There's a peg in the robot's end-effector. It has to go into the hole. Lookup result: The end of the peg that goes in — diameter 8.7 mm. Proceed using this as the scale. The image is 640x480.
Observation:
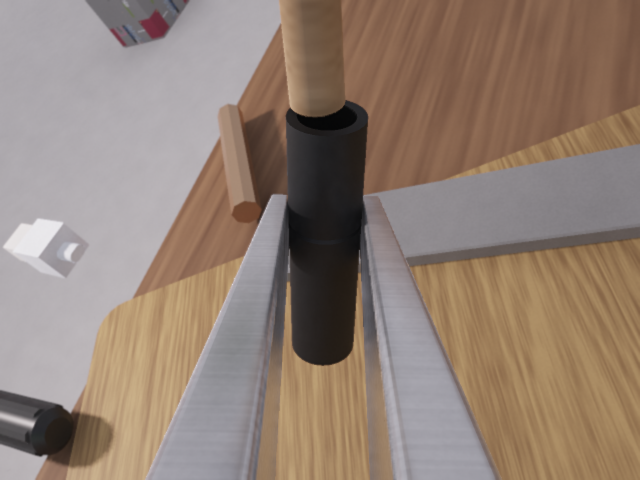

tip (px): (317, 104)
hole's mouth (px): (327, 115)
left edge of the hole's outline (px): (296, 115)
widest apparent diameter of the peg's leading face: 50 px
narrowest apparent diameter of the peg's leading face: 25 px
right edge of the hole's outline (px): (357, 116)
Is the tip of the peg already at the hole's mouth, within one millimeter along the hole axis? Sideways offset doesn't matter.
yes
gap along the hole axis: 1 mm
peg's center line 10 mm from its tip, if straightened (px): (318, 41)
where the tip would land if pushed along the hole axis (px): (317, 108)
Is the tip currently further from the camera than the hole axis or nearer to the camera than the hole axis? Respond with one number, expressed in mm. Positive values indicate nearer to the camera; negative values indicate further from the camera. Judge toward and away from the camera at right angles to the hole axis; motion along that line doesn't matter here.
-2
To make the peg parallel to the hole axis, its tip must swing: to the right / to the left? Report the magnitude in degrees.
4 deg left
